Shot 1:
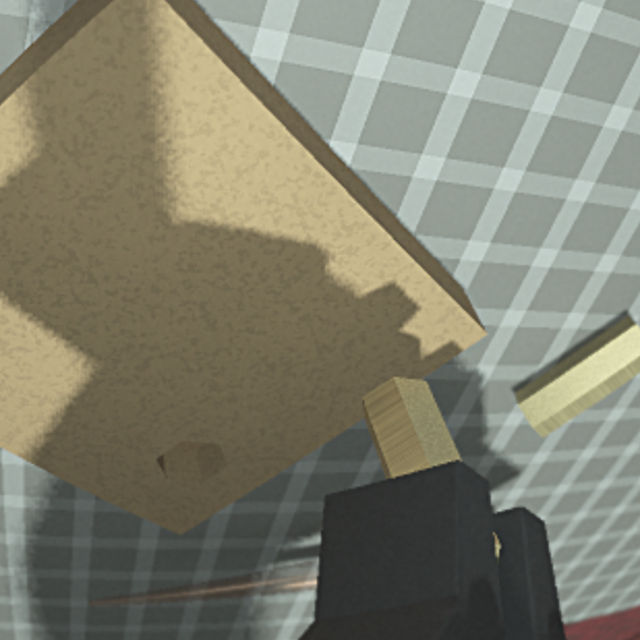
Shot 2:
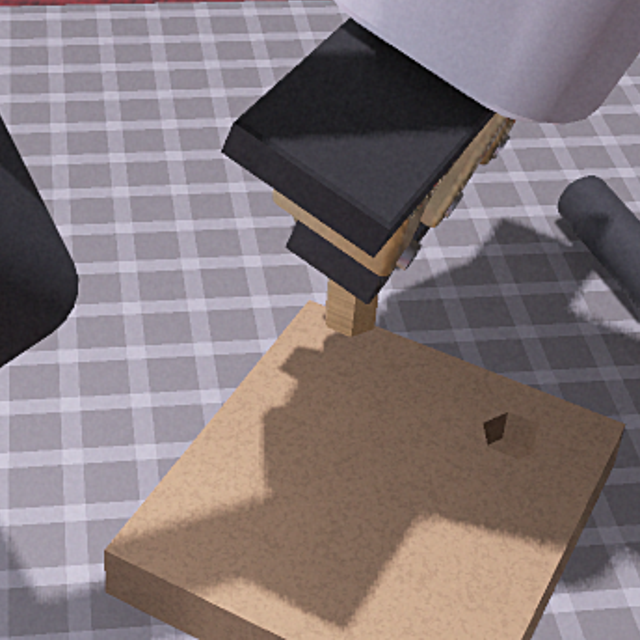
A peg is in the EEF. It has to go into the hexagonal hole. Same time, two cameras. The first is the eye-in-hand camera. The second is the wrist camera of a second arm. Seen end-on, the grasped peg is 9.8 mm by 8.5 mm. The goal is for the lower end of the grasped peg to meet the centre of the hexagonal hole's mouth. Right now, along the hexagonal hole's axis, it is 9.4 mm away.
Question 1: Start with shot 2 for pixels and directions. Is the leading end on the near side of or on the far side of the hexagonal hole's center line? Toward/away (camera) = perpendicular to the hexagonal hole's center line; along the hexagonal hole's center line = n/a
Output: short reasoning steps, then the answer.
Shot 2: leading end at [349, 318], hexagonal hole at [513, 435]
Shot 1: leading end at [395, 401], hexagonal hole at [192, 462]
Let g be the gap along the axis, d the offset away from shot 2's camera, and s the offset to the right in shot 2
s ≈ -31.1 mm
In shot 2 it looks 13.0 mm out along the axis: 0.72 g + 0.7 d + 0.06 s = 13.0
In shot 1 it looks 26.8 mm across the axis (right is positive): 0.83 d - 0.55 s = 26.8
Solving: g = 9.3 mm, d = 11.7 mm
Answer: far side
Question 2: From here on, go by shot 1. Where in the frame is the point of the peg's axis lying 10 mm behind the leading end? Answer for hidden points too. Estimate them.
[419, 461]
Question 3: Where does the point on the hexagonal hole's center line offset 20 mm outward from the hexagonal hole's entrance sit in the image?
[213, 579]
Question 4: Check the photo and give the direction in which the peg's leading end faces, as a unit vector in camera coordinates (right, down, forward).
[-0.33, -0.56, 0.76]
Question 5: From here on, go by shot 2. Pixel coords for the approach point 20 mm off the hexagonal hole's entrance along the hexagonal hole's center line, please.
[532, 348]
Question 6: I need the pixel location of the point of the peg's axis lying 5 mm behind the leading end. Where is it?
[352, 296]
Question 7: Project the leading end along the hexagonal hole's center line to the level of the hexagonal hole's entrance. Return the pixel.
[345, 358]
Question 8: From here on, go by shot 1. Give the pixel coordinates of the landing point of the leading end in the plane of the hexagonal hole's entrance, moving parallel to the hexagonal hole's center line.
[375, 350]
